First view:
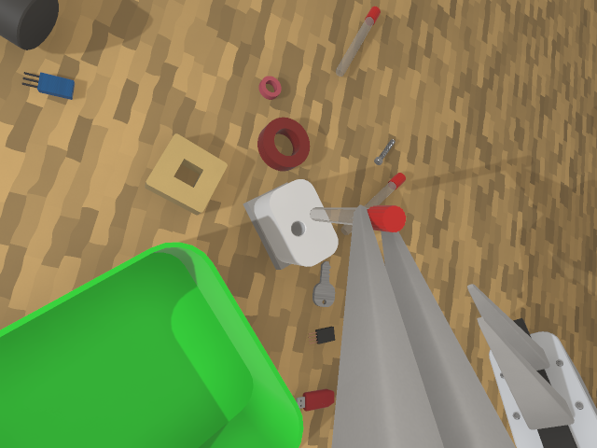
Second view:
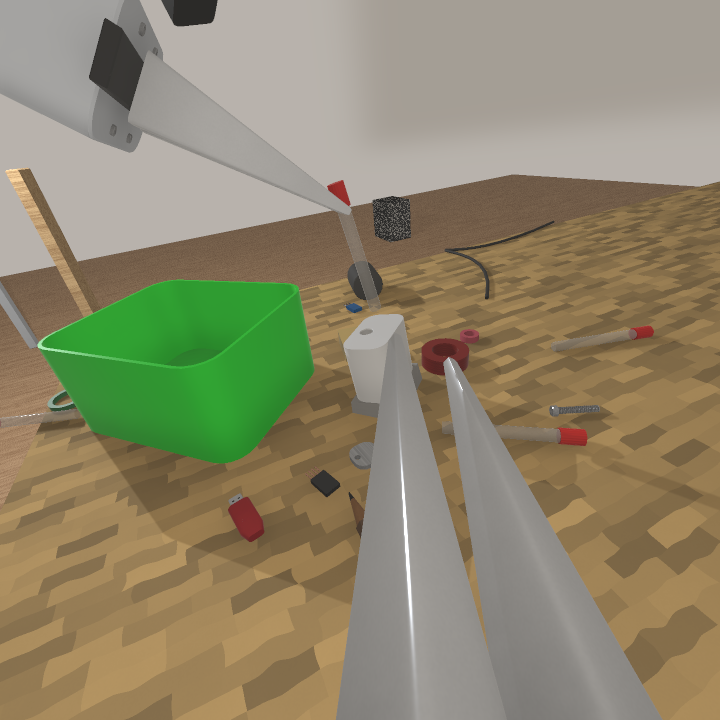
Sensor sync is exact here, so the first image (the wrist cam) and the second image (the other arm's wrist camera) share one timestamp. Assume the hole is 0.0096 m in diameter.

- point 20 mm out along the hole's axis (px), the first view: (309, 227)
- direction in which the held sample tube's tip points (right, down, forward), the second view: [0.32, 0.81, 0.49]
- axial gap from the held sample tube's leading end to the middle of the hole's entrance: 15.5 mm
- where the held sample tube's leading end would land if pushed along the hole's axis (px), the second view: (380, 328)

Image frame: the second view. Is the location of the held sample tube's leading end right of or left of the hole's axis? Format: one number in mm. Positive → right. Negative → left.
10.3

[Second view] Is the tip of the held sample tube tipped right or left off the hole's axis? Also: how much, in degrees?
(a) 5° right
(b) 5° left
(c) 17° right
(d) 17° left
a

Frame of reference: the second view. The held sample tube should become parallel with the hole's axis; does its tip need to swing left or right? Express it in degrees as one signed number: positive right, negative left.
-5
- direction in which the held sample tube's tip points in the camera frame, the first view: [-0.32, -0.05, 0.95]
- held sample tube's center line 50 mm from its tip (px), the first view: (351, 216)
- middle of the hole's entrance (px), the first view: (298, 228)
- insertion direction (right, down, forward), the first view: [-0.35, 0.04, 0.94]
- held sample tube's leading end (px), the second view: (375, 309)
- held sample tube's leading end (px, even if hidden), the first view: (315, 214)
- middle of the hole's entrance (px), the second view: (366, 331)
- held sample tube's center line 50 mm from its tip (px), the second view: (354, 242)

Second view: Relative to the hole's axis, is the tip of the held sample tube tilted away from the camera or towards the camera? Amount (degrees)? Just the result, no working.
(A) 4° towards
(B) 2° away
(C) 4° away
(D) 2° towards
B

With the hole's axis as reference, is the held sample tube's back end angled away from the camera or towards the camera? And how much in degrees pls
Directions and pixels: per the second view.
towards, 2°
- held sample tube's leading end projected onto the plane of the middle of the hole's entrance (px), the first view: (306, 215)

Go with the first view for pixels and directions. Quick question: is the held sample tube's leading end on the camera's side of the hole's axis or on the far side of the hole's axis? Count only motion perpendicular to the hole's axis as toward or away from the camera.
far side

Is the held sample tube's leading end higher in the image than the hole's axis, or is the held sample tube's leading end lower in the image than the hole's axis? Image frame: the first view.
higher

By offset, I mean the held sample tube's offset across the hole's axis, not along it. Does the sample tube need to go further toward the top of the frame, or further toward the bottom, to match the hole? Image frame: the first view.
Further toward the bottom
